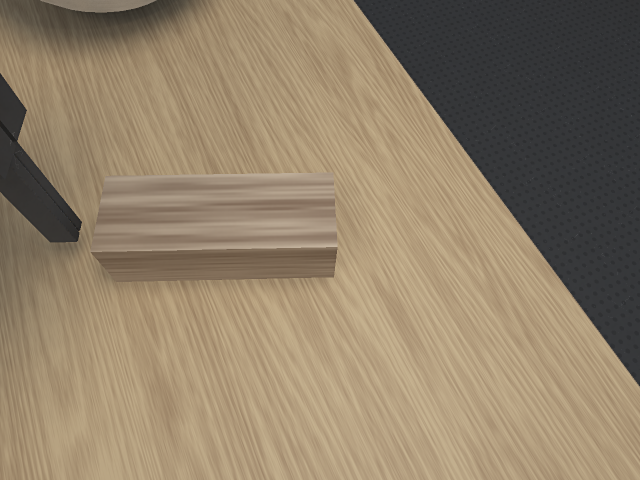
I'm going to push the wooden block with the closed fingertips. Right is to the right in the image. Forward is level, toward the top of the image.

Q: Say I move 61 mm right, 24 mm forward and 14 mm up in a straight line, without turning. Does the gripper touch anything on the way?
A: Yes.
